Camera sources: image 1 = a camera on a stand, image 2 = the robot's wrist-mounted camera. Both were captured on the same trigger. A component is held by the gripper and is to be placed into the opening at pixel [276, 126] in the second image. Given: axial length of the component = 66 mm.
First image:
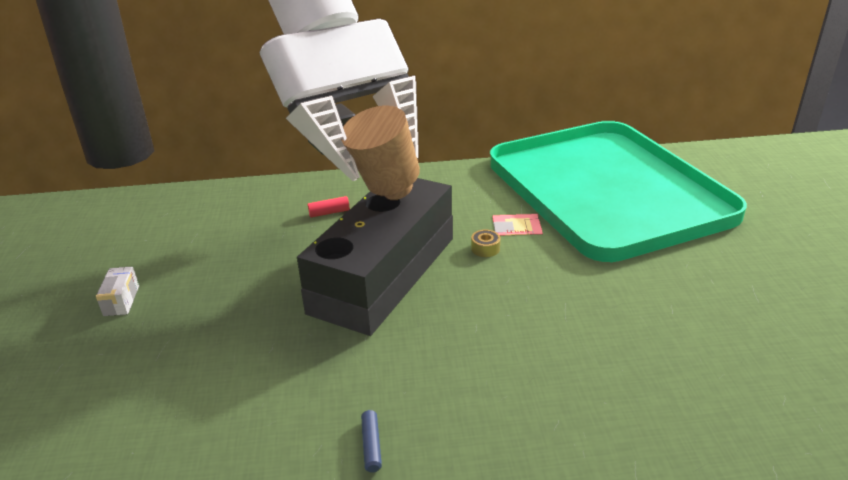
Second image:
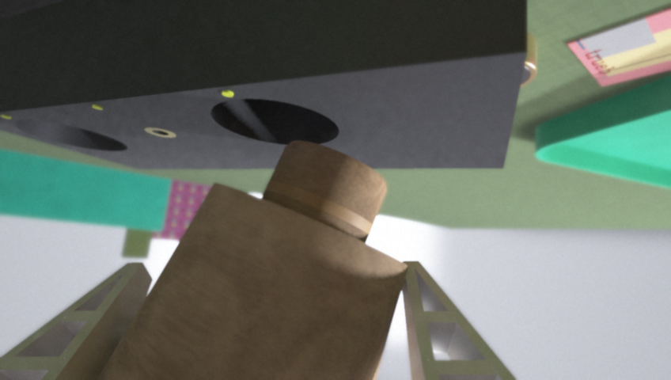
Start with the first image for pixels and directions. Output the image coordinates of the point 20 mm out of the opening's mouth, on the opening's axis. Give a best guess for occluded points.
(381, 181)

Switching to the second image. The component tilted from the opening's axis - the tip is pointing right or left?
right

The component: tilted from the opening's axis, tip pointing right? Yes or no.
yes

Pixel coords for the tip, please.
(337, 166)

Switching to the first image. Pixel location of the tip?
(398, 189)

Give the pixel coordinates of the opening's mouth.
(382, 202)

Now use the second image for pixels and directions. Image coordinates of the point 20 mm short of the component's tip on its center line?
(302, 246)

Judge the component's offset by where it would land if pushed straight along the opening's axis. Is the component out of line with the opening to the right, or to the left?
right

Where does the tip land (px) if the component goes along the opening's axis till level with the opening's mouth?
(340, 135)

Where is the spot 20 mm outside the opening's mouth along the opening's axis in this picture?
(265, 212)

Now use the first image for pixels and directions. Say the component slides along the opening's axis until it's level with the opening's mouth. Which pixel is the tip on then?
(398, 197)

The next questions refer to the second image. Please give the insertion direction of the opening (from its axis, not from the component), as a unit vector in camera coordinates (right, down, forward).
[0.09, -0.98, 0.18]
